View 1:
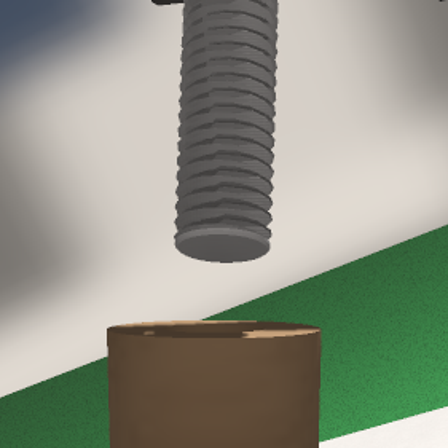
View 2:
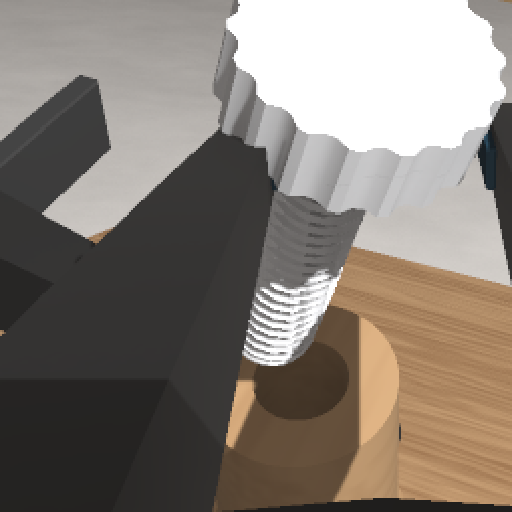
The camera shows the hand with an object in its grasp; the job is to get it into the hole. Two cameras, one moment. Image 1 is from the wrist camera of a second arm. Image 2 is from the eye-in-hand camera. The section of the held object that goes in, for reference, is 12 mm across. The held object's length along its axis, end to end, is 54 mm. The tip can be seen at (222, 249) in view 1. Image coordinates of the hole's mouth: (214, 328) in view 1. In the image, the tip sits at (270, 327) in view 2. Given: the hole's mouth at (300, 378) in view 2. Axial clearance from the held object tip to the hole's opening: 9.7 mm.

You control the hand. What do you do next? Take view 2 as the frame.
Swing the object's tail end 13° left and 11° away from the camera, pivoting on its tip. Shift the object 3.5 mm right and 1.1 mm towards the camera. Then push it straight in.

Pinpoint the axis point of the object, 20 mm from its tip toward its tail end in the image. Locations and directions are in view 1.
(227, 90)

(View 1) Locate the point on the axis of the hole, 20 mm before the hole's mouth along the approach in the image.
(214, 163)

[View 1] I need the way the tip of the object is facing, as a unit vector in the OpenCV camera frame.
[-0.03, 0.99, -0.10]

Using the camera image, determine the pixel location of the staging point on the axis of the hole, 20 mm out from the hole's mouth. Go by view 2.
(294, 275)

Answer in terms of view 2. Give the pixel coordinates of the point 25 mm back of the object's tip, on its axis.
(310, 214)

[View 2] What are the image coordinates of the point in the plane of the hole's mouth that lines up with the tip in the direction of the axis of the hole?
(274, 375)

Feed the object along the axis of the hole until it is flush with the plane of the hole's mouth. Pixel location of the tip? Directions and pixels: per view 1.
(222, 330)

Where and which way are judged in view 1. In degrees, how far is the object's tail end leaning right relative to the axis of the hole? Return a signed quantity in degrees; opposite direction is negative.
2

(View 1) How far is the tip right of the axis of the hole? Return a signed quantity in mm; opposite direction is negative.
1.0

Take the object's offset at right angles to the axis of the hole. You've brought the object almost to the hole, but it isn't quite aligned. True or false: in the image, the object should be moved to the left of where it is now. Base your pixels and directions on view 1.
True
